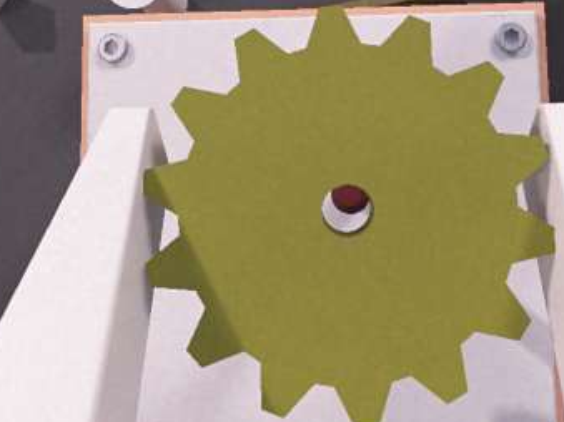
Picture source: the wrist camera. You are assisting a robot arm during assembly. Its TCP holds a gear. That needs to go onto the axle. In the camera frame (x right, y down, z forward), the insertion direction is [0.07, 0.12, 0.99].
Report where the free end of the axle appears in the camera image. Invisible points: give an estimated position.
[350, 194]
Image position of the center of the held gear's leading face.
[346, 207]
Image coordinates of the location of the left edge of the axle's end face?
[339, 194]
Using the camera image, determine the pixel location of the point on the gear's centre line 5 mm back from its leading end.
[347, 209]
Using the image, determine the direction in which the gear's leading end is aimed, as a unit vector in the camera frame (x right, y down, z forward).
[0.01, 0.11, 0.99]
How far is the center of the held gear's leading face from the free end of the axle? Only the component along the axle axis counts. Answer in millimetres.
Unclear from nearly end-on: about 11 to 24 mm. A side view would settle it.
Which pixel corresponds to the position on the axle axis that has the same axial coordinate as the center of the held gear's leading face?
[346, 200]
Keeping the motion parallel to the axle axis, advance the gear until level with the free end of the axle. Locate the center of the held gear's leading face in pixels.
[349, 201]
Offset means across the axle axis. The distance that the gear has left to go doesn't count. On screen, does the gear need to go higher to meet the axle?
Yes
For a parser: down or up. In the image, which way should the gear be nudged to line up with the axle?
up
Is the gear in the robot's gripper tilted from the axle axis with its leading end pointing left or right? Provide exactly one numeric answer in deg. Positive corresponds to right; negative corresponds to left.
-3
